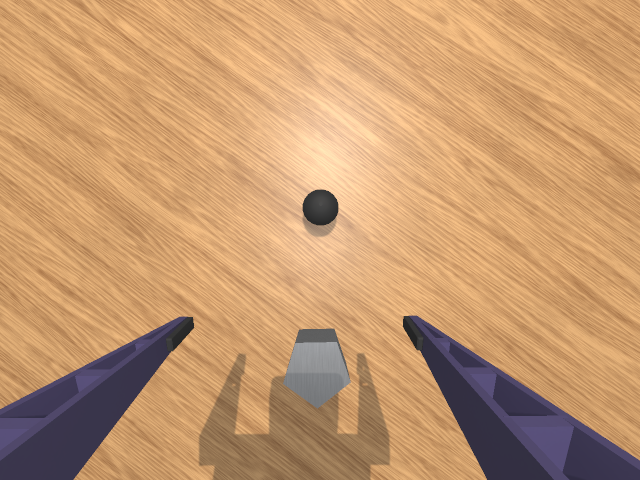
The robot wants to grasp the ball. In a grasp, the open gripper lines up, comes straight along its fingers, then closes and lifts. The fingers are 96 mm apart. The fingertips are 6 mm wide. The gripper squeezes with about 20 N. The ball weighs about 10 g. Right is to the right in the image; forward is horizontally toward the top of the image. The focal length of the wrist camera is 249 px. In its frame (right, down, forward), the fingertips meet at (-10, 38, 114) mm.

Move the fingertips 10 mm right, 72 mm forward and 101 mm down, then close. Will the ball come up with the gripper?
Yes.

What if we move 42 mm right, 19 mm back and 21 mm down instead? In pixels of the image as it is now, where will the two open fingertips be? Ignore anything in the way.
(289, 346) and (467, 345)

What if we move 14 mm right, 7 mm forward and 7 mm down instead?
(229, 304) and (425, 303)

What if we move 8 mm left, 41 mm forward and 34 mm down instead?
(211, 237) and (369, 236)

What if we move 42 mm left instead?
(101, 321) and (310, 321)

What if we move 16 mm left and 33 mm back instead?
(157, 394) and (369, 393)

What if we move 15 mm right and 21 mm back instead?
(225, 369) and (435, 368)

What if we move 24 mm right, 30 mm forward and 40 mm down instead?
(266, 255) and (418, 254)
